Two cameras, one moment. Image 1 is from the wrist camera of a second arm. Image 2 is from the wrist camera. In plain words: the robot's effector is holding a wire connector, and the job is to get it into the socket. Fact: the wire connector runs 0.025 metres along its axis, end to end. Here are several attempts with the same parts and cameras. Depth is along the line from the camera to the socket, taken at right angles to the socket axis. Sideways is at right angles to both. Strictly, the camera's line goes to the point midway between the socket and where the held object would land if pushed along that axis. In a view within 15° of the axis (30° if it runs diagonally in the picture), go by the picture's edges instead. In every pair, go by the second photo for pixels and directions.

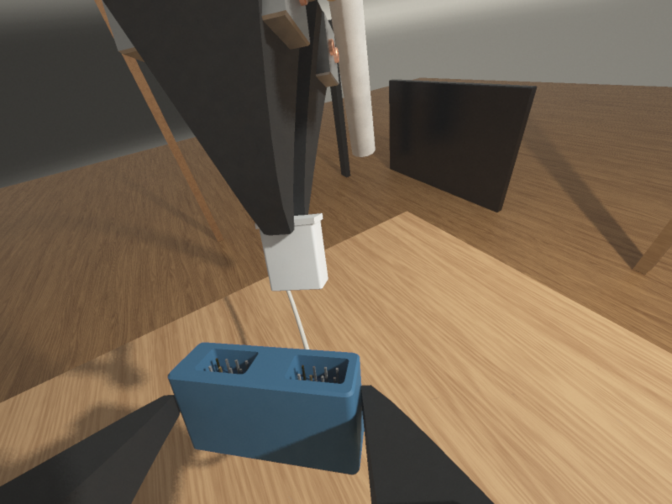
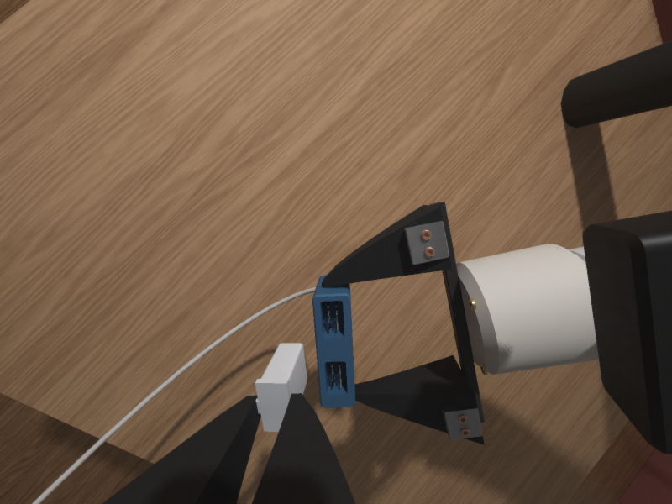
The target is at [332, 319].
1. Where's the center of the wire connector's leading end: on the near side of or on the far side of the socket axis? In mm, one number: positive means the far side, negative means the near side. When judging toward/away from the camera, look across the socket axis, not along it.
13.0

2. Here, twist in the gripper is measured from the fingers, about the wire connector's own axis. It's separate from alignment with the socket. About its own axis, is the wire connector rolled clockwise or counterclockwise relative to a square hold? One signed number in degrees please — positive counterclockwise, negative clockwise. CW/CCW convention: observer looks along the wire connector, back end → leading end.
0

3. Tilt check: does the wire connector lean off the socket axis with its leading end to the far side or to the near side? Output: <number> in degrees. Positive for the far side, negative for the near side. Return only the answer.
-5

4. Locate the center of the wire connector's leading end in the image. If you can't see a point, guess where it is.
[293, 362]

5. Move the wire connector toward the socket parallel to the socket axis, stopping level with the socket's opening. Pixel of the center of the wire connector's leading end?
[301, 336]

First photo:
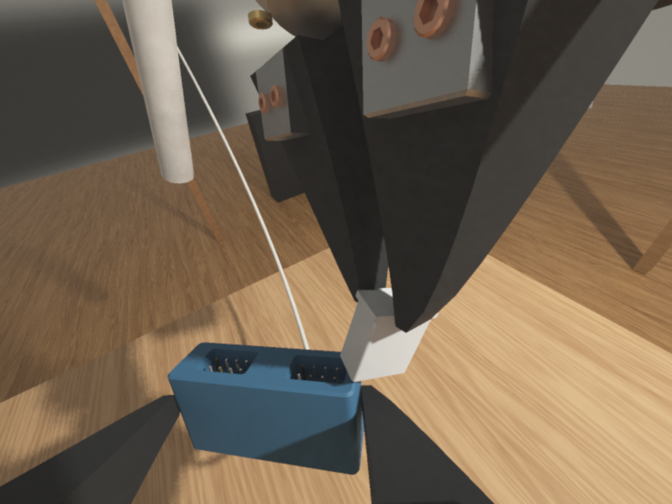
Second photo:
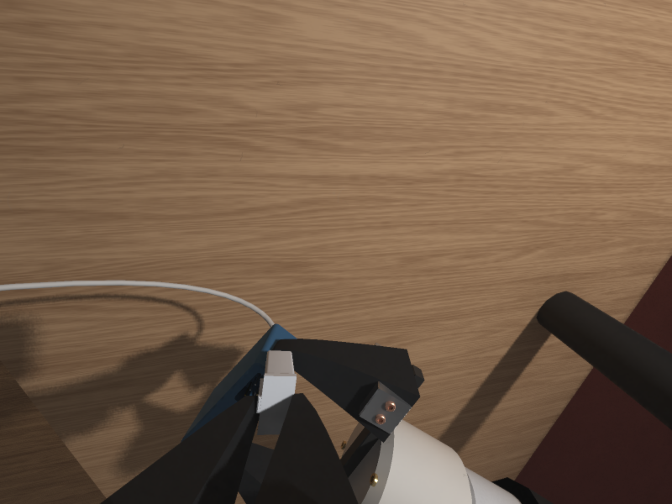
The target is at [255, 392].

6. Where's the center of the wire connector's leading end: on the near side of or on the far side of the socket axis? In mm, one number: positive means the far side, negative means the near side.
-17.9

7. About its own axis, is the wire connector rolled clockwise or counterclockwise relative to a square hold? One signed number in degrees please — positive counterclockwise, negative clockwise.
-11

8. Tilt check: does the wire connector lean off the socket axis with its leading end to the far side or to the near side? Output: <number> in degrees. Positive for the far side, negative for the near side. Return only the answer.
17

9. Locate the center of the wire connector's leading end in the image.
[277, 372]

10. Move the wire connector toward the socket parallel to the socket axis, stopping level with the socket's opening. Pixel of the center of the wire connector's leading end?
[279, 367]

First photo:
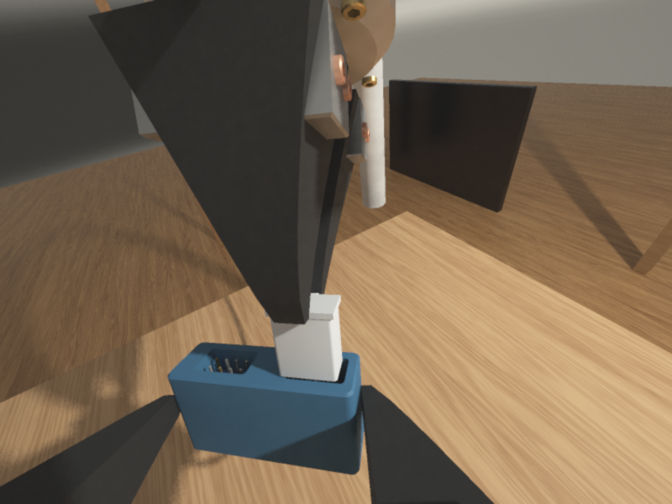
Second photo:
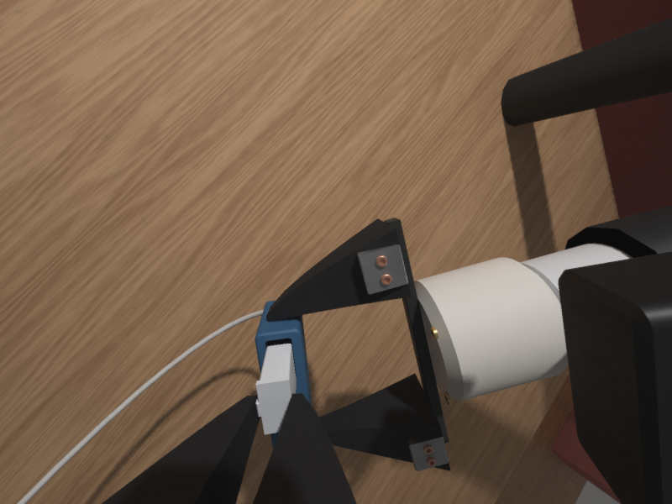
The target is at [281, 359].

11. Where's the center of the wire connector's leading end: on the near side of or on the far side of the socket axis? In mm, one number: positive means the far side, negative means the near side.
1.9

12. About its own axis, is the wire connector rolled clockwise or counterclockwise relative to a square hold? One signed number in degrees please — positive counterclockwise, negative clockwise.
0

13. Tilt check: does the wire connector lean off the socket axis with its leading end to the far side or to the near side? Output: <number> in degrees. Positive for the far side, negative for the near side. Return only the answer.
0

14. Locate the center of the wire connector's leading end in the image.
[281, 364]

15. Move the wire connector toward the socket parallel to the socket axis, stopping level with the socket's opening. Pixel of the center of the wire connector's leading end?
[281, 363]

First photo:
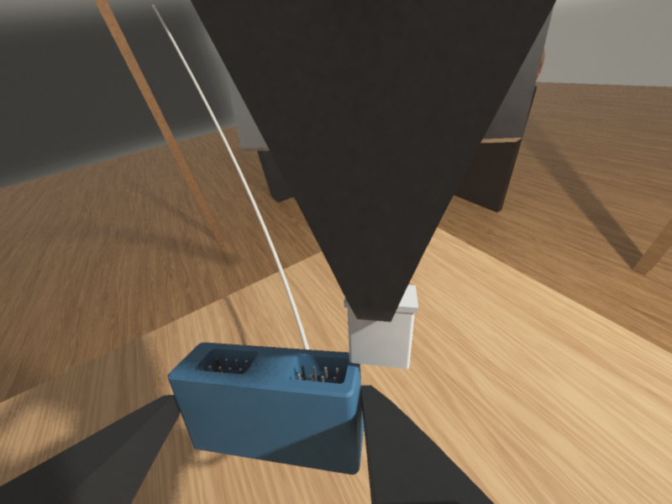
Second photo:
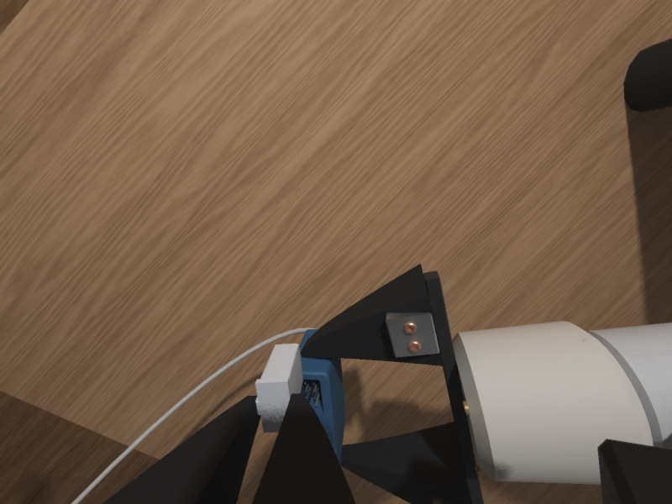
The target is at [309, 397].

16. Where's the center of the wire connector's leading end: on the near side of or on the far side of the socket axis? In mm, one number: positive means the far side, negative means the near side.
-16.6

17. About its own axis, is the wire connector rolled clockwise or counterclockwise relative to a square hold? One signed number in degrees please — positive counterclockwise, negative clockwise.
0

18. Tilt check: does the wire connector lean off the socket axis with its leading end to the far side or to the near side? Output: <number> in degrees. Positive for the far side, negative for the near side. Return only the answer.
5

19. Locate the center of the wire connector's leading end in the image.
[289, 363]

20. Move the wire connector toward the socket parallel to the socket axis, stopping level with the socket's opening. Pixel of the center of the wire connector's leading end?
[290, 360]
